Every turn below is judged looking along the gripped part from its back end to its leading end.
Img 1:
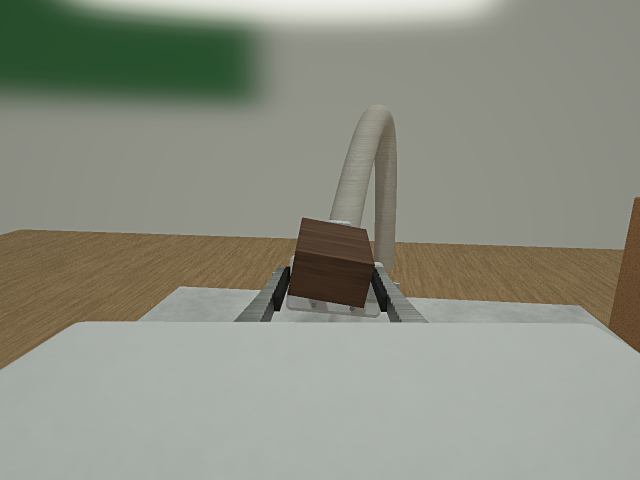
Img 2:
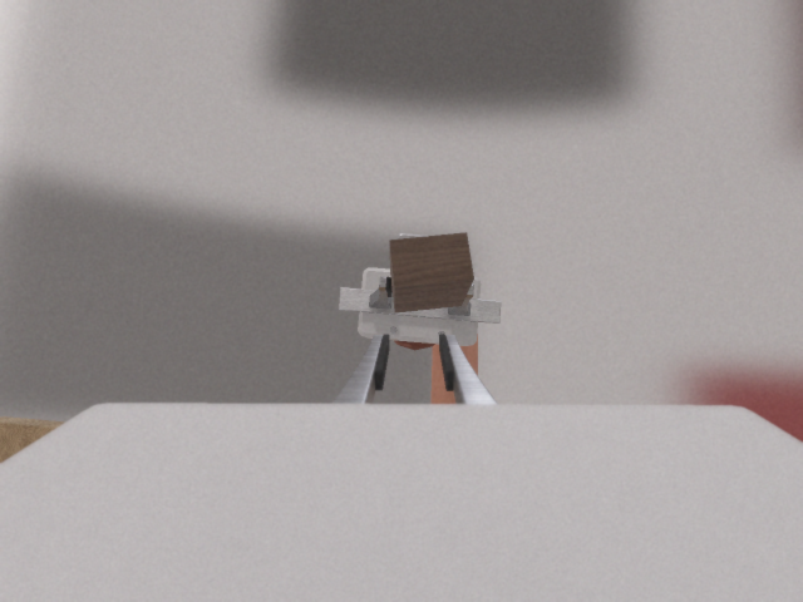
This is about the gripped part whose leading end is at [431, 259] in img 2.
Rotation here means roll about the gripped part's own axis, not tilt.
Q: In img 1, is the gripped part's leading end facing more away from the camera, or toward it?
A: Away

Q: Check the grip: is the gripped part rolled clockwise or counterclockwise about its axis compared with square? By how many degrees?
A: 11 deg clockwise
